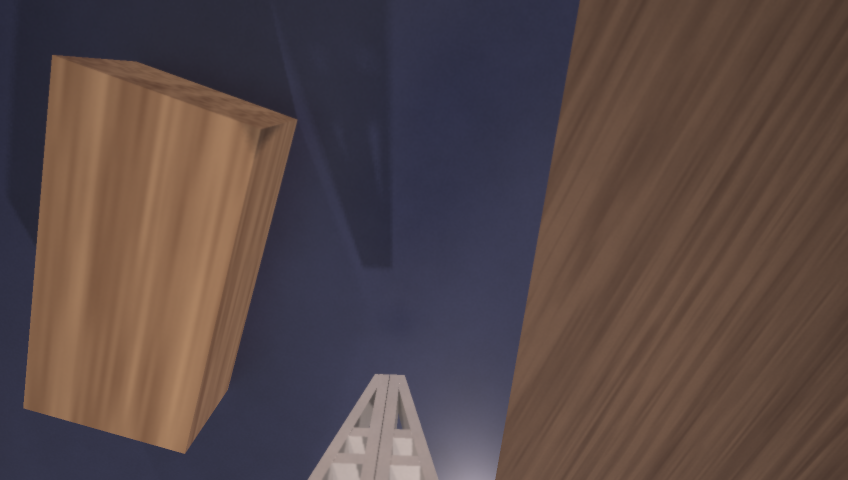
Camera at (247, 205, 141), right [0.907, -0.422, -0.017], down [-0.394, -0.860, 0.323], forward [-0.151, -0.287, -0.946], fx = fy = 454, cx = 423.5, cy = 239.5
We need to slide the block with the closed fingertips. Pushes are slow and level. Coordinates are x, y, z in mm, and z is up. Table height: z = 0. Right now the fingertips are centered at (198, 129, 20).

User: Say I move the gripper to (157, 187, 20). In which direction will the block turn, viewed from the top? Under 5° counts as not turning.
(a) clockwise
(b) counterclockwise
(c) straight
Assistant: c

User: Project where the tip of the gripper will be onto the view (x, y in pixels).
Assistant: (174, 280)

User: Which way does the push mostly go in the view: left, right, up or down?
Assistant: left

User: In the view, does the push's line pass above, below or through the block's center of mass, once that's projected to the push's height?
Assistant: Through it
